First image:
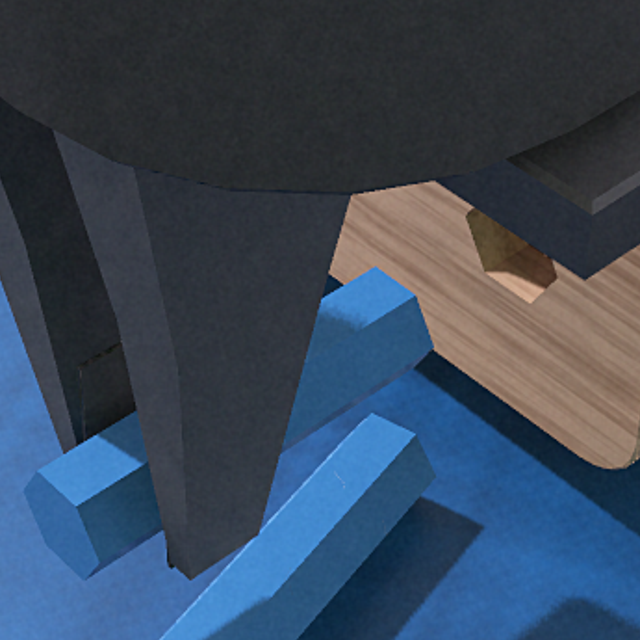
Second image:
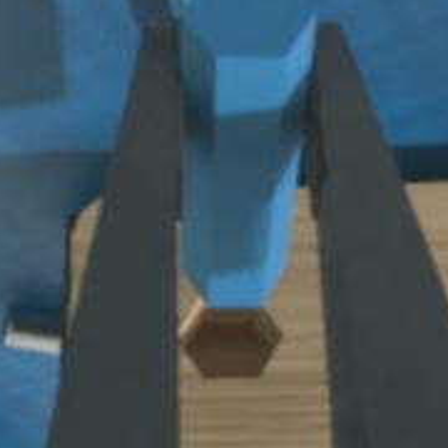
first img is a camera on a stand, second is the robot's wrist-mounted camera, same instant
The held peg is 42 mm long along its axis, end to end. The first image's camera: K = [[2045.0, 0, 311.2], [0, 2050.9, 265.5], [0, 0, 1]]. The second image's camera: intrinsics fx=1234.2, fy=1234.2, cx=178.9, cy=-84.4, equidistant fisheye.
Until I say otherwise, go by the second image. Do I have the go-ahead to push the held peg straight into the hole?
Yes. It's lined up and straight, so slide it straight in.
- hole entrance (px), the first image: (510, 246)
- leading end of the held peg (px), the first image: (394, 317)
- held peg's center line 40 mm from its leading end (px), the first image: (80, 514)
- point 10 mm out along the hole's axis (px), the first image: (444, 288)
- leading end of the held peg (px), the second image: (232, 268)
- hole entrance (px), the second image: (229, 336)
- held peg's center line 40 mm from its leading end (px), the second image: (247, 30)
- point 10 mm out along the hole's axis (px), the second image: (232, 296)
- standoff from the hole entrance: 17.4 mm
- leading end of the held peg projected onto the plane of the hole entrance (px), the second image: (228, 340)
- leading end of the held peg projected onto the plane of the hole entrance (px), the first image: (512, 243)
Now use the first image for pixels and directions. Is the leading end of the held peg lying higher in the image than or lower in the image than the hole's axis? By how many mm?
higher, 0.2 mm
